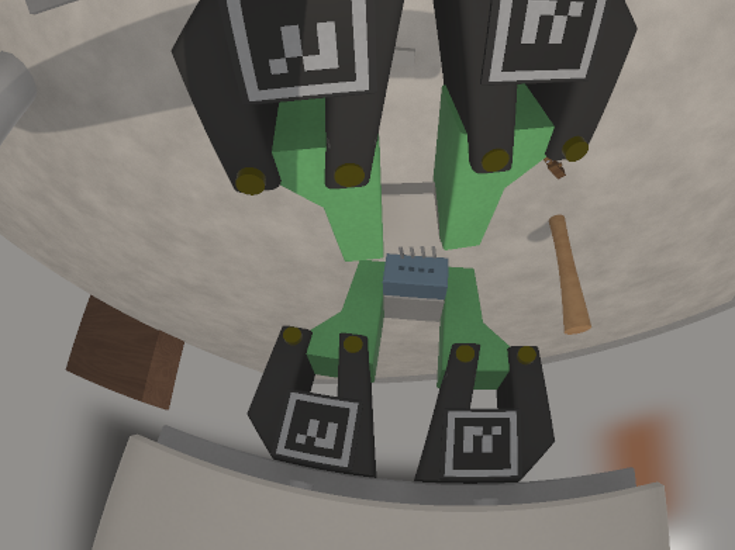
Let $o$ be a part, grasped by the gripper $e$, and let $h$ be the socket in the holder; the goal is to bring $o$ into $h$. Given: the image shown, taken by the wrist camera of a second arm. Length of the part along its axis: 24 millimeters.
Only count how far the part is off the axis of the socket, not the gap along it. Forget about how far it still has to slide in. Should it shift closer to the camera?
No
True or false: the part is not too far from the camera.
True
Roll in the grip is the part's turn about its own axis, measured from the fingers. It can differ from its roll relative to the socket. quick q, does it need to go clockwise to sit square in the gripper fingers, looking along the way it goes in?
no
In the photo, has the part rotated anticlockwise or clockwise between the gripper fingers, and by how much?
It has rotated 14° clockwise between the fingers.
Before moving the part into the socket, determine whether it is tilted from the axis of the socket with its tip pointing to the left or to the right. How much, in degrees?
Right, 9°
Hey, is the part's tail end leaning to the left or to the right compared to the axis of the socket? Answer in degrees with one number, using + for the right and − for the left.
-9
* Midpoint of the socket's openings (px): (416, 269)
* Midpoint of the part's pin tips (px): (418, 257)
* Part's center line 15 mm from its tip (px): (411, 218)
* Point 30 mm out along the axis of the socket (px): (422, 190)
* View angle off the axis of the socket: 31°
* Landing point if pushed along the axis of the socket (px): (417, 273)
